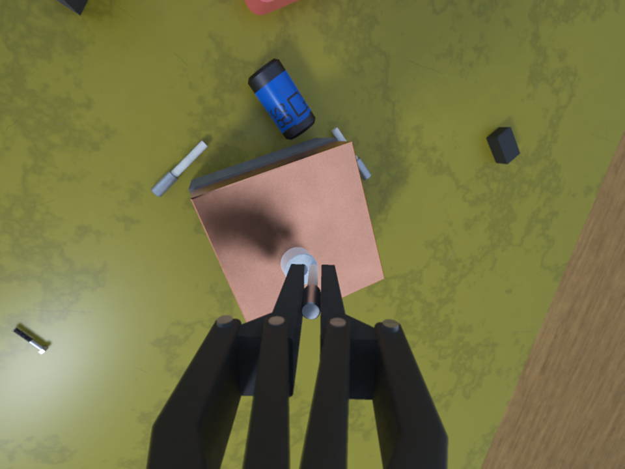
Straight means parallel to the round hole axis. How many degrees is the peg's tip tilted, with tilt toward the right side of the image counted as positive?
19.6°

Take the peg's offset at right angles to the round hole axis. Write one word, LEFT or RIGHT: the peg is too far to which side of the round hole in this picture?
RIGHT

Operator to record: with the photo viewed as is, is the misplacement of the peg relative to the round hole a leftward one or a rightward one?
Rightward
